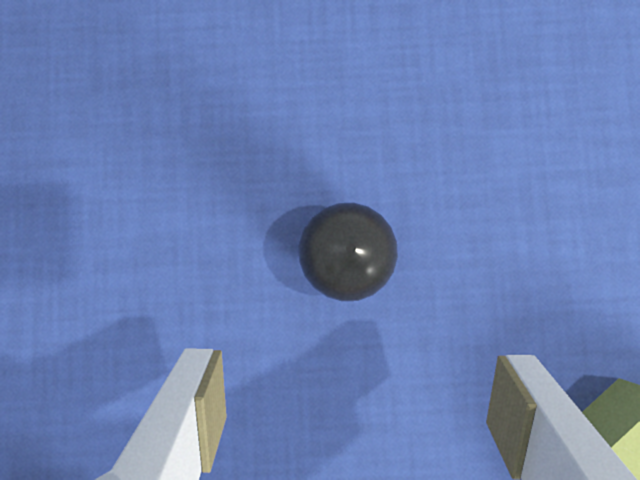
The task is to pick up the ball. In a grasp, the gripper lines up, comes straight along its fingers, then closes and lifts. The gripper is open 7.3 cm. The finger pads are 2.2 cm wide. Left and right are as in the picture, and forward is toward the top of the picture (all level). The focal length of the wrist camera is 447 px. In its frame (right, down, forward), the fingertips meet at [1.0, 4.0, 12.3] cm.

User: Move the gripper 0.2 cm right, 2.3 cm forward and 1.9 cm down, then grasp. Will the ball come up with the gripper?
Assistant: No

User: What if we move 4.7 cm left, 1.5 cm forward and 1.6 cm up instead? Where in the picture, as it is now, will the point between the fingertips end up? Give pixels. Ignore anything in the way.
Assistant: [166, 339]

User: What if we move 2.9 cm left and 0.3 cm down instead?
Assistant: [253, 384]
